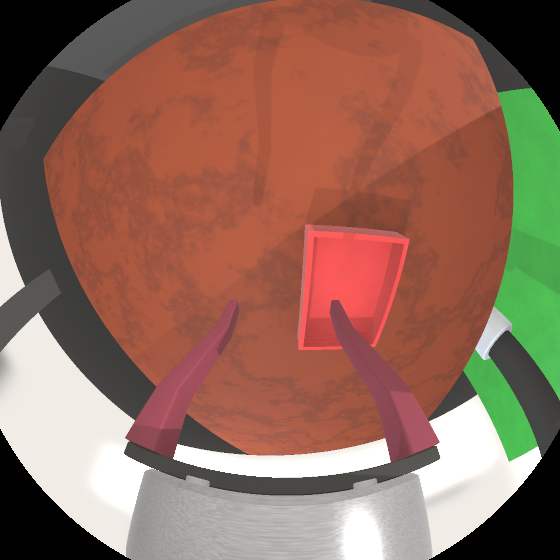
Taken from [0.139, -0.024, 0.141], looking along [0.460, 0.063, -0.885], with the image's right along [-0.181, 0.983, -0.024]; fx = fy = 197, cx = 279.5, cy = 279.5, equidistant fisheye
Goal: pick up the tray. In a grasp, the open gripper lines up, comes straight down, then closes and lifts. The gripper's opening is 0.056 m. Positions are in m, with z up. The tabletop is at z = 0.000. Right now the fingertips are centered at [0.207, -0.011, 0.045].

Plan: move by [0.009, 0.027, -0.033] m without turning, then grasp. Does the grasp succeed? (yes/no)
yes

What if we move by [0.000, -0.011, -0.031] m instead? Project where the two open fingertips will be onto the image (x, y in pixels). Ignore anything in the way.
[232, 279] and [308, 280]

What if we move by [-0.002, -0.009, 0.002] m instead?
[223, 303] and [317, 304]
